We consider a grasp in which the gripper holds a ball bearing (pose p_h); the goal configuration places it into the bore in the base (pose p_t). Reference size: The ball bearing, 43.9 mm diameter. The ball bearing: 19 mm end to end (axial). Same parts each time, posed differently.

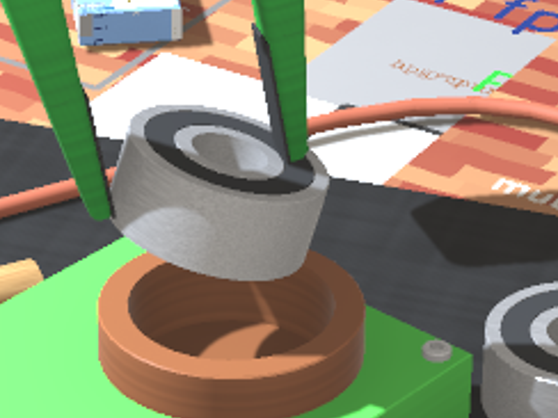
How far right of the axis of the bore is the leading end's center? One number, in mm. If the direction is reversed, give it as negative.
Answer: -5.3

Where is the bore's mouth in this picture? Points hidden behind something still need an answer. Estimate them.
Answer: (231, 303)

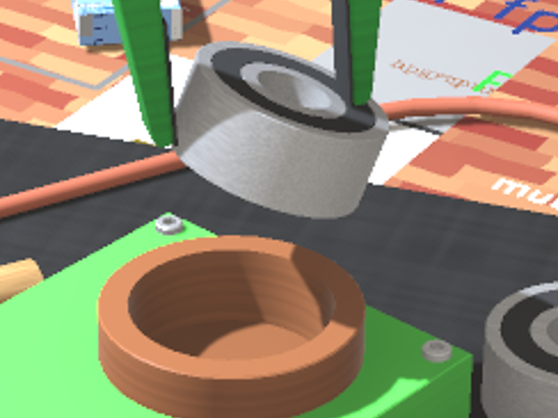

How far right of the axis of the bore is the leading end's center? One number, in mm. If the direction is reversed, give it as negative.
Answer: 6.6

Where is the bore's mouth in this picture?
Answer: (231, 303)

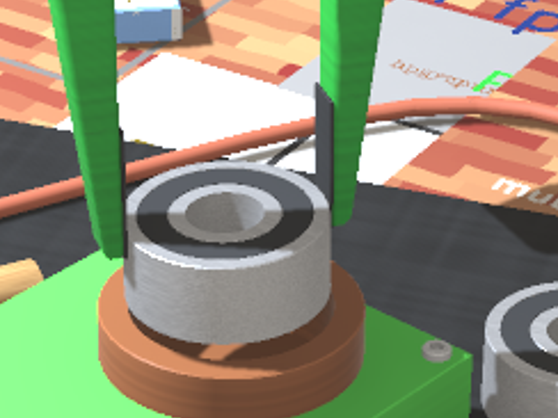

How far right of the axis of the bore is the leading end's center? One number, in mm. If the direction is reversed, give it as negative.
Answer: -0.8

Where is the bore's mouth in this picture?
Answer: (231, 303)

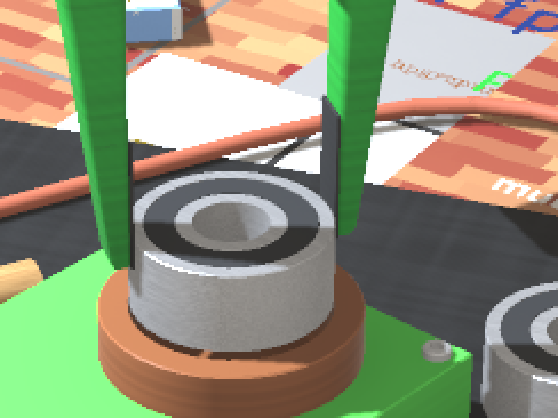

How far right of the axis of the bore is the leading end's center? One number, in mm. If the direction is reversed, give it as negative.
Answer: 0.0

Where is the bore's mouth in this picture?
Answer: (231, 303)

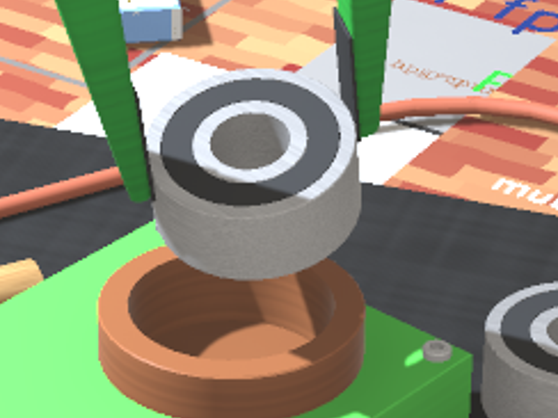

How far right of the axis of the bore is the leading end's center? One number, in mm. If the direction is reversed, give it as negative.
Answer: 5.5

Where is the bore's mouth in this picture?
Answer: (231, 303)
